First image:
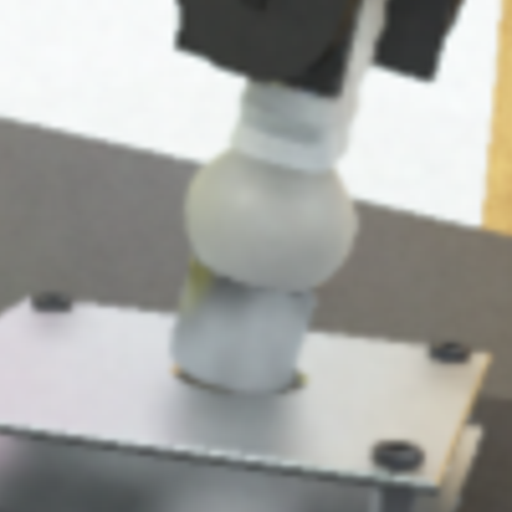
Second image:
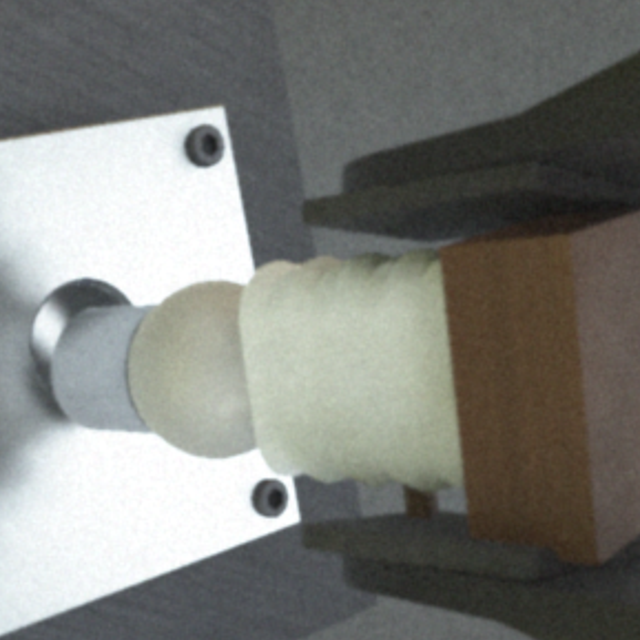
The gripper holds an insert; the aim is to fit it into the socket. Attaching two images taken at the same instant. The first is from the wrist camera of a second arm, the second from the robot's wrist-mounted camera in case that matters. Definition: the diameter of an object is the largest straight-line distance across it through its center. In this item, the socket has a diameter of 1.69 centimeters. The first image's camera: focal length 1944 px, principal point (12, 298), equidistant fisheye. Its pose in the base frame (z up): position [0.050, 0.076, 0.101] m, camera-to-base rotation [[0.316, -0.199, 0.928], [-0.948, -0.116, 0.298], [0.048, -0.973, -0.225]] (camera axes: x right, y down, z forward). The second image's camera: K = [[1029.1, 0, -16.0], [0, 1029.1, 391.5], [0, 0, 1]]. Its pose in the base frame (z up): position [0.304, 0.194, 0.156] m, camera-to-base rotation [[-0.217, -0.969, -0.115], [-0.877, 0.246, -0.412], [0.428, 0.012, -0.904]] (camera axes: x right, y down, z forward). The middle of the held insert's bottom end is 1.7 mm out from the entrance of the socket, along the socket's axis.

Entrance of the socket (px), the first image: (239, 375)
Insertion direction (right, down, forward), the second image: [-0.43, -0.01, 0.90]
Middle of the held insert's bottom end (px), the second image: (95, 369)
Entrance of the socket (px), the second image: (89, 345)
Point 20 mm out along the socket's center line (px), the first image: (251, 224)
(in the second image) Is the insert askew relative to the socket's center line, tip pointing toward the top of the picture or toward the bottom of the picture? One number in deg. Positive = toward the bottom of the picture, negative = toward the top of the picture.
-1
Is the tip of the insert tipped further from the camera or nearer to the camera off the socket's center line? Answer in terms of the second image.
Nearer
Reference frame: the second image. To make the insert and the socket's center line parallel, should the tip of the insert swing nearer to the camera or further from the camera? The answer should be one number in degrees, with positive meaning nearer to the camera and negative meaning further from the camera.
-12
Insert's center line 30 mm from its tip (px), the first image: (288, 148)
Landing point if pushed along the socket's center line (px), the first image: (228, 380)
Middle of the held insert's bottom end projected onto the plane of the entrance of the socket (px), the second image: (88, 369)
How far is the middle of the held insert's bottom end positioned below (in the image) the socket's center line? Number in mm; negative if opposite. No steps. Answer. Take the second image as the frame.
3
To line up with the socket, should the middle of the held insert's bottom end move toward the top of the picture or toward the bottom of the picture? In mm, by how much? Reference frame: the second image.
Up, 3 mm
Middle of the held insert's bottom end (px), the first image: (229, 367)
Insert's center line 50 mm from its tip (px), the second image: (454, 371)
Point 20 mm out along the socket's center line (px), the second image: (177, 340)
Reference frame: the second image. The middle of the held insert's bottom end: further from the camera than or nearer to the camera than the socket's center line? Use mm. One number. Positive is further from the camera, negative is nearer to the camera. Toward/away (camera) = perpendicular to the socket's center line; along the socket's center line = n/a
0
